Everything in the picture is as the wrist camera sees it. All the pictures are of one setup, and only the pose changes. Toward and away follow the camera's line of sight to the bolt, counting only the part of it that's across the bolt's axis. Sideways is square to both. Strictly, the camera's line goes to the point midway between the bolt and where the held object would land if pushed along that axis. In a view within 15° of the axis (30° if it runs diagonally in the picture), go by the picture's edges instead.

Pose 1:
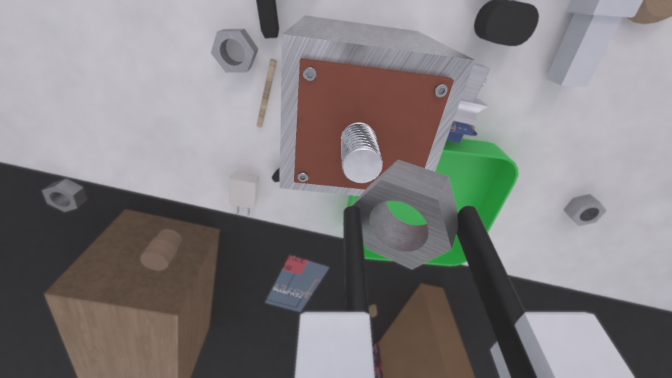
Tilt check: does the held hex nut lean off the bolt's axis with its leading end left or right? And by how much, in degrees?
26° right
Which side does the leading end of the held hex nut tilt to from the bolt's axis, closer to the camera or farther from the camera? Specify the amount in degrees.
11° farther
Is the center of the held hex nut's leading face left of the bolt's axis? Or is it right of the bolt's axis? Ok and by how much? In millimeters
16.4 mm right

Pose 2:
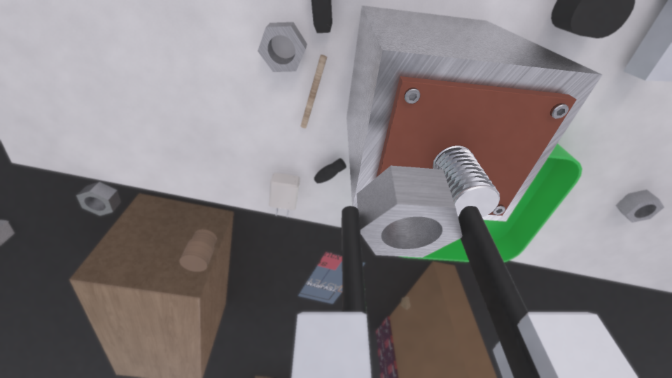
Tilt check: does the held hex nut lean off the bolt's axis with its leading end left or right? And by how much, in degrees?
5° right
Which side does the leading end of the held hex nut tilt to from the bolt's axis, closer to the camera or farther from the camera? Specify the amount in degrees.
9° closer
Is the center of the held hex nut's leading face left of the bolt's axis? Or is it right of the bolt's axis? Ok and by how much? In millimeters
24.2 mm left

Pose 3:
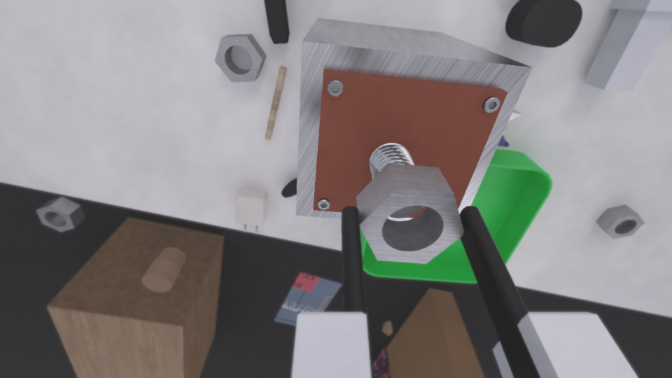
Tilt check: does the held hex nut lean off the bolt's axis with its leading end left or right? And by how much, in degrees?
0°
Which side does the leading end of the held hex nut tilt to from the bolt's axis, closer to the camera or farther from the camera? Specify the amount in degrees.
0°
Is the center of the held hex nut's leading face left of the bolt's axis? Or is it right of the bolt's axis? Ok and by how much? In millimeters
0.2 mm right

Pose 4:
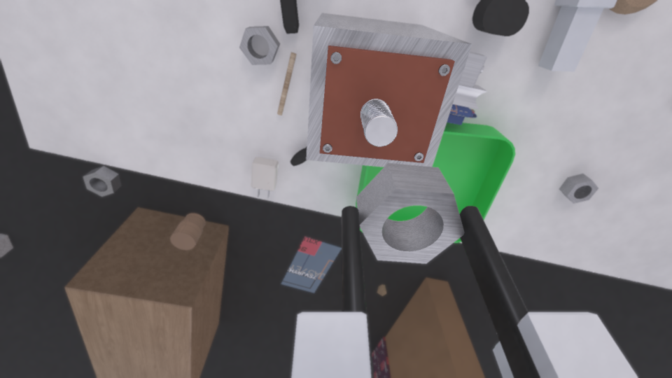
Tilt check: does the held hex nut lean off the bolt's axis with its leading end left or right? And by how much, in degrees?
0°
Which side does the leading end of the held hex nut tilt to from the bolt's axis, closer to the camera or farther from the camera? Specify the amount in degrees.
0°
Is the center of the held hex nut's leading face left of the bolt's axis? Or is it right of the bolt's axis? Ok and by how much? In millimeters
0.0 mm

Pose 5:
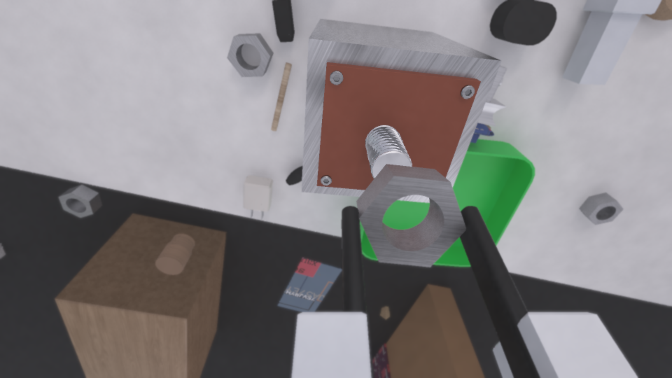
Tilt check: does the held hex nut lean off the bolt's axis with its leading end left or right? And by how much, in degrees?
5° left
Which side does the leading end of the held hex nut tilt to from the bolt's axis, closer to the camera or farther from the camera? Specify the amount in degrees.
15° farther

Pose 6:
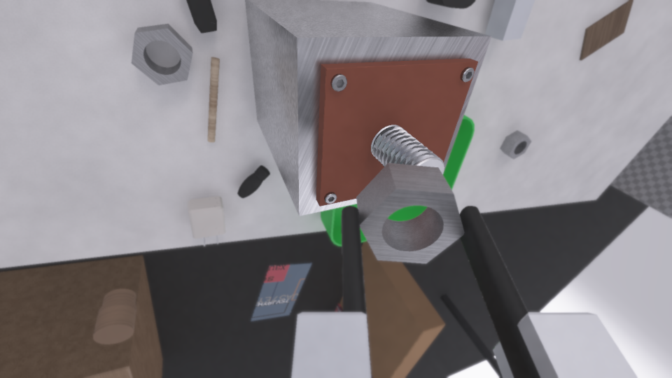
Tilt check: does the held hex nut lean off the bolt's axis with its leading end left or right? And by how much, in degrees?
13° right
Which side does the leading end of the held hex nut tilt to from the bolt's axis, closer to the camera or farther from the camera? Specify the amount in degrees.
19° farther
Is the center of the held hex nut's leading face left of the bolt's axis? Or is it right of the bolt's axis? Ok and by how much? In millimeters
12.9 mm left

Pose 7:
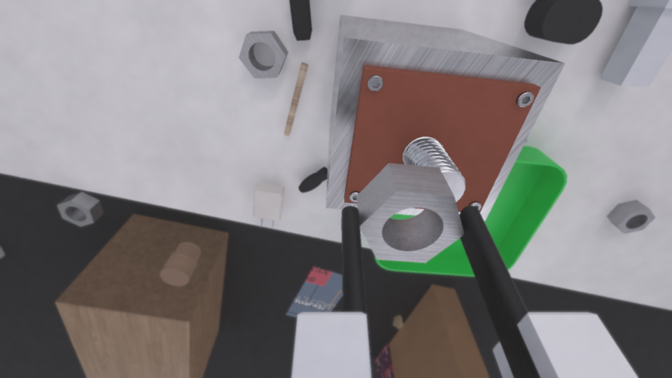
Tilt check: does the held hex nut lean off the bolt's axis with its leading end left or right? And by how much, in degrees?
1° right
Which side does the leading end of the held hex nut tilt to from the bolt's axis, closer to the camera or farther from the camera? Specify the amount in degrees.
2° closer
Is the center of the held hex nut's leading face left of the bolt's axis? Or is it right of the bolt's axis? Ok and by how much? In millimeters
15.0 mm left

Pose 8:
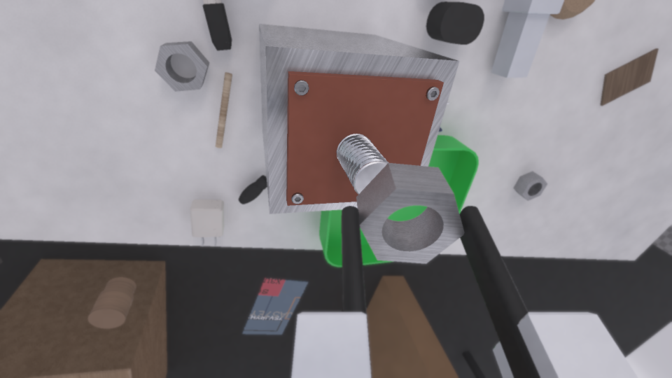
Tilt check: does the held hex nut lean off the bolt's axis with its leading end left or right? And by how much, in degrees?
12° right
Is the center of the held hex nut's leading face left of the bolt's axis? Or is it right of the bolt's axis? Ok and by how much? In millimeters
4.9 mm right
